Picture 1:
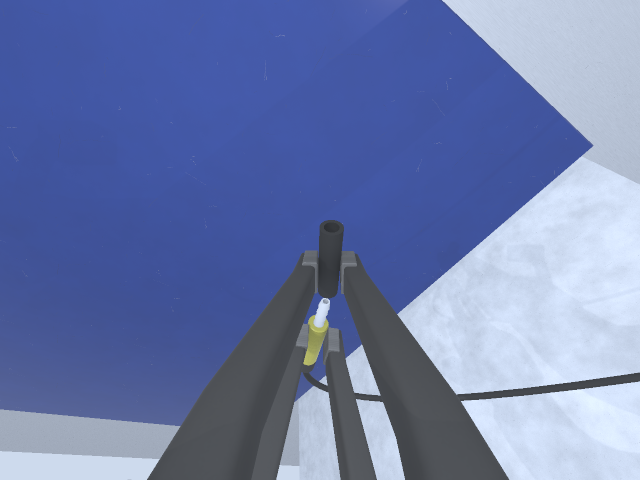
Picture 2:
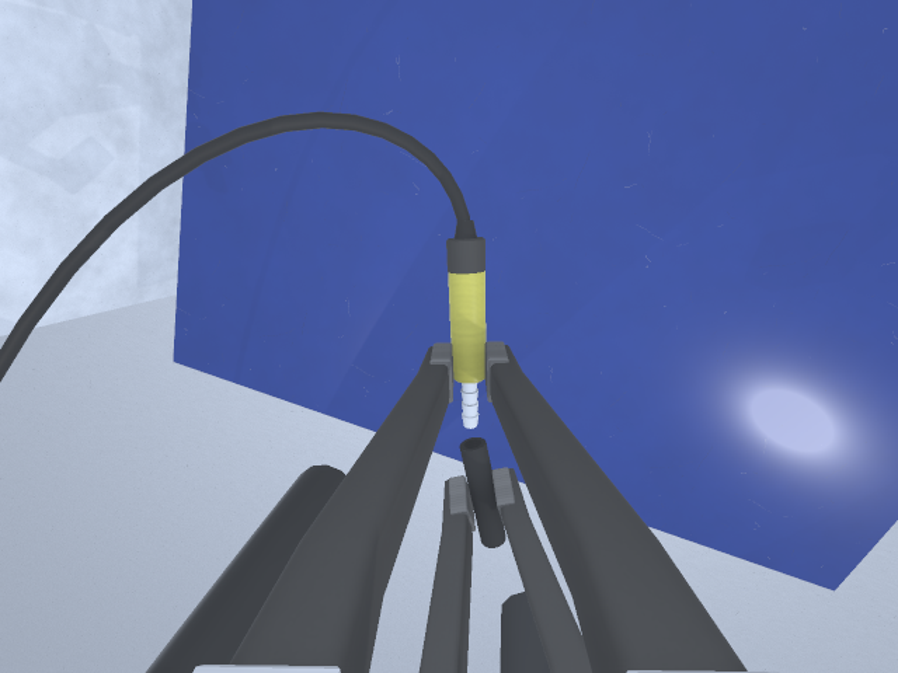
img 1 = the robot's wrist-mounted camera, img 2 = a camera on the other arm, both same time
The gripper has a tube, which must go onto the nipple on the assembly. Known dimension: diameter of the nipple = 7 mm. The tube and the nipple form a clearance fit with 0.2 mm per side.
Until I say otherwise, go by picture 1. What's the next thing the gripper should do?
Tilt the tube's back end 9° to the right and 7° away from the viewer, pivoting on its leading end. Shift the tube 0.8 mm to the right. Then slide it straight on.
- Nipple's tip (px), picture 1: (325, 301)
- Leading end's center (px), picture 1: (327, 290)
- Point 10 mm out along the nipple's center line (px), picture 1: (329, 290)
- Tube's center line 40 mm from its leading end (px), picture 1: (331, 238)
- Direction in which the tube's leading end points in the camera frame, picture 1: [-0.02, 0.74, 0.67]
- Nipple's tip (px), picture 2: (470, 425)
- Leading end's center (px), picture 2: (472, 443)
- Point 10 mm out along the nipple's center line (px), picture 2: (471, 446)
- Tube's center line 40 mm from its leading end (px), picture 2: (490, 525)
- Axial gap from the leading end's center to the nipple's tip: 9.0 mm
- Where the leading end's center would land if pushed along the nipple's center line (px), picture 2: (472, 424)
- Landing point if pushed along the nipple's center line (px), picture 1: (324, 300)
